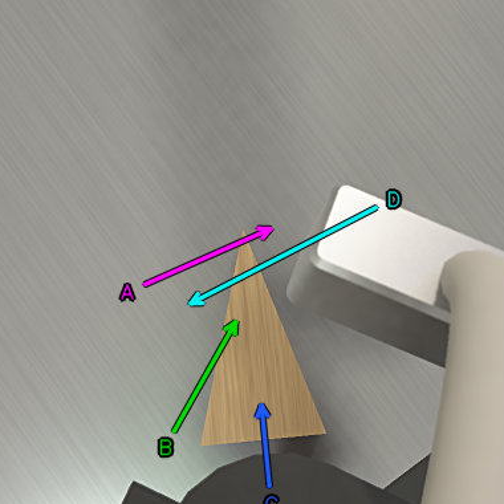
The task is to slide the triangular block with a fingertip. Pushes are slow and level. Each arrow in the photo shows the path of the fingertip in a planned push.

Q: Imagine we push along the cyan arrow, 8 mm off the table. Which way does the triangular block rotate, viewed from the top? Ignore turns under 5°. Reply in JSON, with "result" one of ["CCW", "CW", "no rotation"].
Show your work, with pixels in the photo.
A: The push goes from [376, 207] to [190, 303].
In the photo, it goes mostly left.
The center of mass is at [256, 366].
The push's line passes above the center of mass.
Pushing left, above the center of mass, turns it counterclockwise.
Answer: {"result": "CCW"}
